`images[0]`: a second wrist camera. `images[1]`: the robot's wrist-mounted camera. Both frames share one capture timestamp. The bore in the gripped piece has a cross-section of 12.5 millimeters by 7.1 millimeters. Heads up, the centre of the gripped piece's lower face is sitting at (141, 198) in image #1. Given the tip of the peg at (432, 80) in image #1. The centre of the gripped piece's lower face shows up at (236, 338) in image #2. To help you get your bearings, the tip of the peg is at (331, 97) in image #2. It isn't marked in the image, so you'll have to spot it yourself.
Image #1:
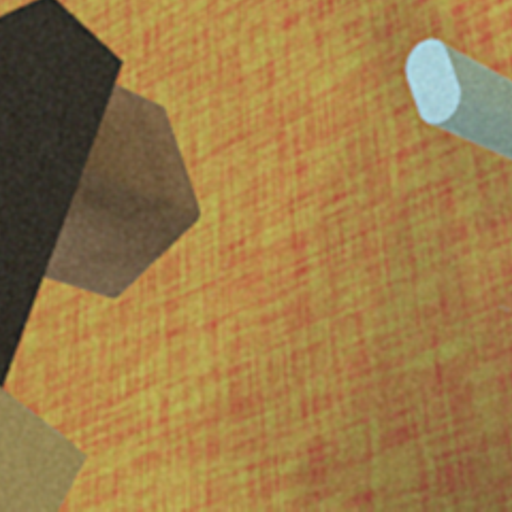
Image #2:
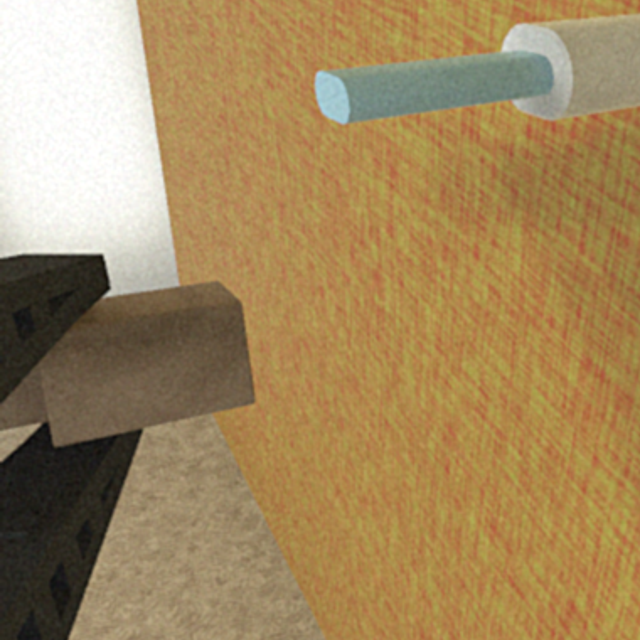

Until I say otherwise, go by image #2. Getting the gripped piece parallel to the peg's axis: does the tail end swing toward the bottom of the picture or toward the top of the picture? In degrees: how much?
5° down
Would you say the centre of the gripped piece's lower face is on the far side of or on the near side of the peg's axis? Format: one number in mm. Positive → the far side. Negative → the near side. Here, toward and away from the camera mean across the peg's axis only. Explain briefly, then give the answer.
Image #2: leading end at (236, 338), peg at (331, 97)
Image #1: leading end at (141, 198), peg at (432, 80)
Let g be the gap along the axis, d the offset away from image #2's camera, and s the offset downward in image #2
s ≈ 29.2 mm
In image #2 it looks 18.0 mm out along the axis: 0.94 g + 0.35 d - 0.05 s = 18.0
In image #1 it looks 23.0 mm out along the axis: 0.68 g + 0.71 d + 0.19 s = 23.0
Solving: g = 18.0 mm, d = 7.4 mm
=> 7.4
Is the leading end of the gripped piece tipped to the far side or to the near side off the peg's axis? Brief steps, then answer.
If it were straight, the gripped piece would be seen about 79° from end-on
It's seen about 83° from end-on
Its tail end leans 83 - 79 = 4° to the far side, so its leading end points to the near side
=> near side
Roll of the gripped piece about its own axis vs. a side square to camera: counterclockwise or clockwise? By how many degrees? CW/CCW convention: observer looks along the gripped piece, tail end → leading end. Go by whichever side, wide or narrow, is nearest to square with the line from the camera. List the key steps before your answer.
Across its leading end, its midline runs from (229, 289) to (243, 386)
Square to the camera, that would run from (227, 288) to (245, 388)
So it's rolled about 13° clockwise
=> 13° clockwise
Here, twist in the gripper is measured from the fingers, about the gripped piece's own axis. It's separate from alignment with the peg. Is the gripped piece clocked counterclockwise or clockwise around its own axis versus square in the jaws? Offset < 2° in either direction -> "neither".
counterclockwise
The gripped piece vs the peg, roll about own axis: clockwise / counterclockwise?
counterclockwise
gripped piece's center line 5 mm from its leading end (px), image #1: (104, 183)
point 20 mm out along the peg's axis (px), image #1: (316, 23)
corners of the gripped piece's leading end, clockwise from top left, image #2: (218, 279), (242, 300), (256, 405), (231, 370)
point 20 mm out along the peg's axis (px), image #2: (176, 116)
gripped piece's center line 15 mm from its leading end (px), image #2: (113, 360)
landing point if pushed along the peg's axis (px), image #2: (360, 305)
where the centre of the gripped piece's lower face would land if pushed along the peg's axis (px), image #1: (259, 229)
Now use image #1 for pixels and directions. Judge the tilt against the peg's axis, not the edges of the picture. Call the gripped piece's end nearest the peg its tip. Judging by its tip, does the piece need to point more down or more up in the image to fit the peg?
up
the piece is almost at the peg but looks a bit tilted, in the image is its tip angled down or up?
its tip is angled down.
